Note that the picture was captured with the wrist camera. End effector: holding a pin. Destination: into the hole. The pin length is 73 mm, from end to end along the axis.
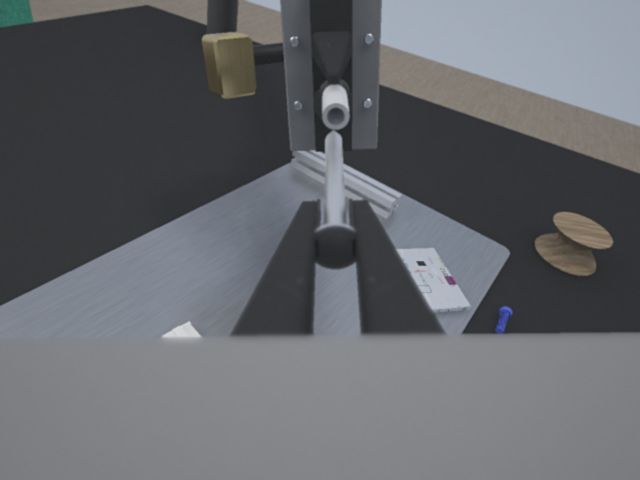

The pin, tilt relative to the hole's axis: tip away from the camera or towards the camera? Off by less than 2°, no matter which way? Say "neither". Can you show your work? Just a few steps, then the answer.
If it were straight, the pin would be seen about 21° from end-on
It's seen about 21° from end-on
Its rear end leans 21 - 21 = 0°
Final answer: neither
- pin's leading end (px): [333, 131]
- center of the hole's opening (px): [335, 116]
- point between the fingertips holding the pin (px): [334, 207]
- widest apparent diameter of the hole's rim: 18 px
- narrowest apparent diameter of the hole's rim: 18 px
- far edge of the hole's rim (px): [336, 125]
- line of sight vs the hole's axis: 19°
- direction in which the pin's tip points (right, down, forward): [0.02, -0.57, 0.82]
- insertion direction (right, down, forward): [0.01, -0.57, 0.82]
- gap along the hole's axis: 16.6 mm
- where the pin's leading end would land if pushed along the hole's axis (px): [332, 116]
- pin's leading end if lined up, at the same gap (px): [336, 131]
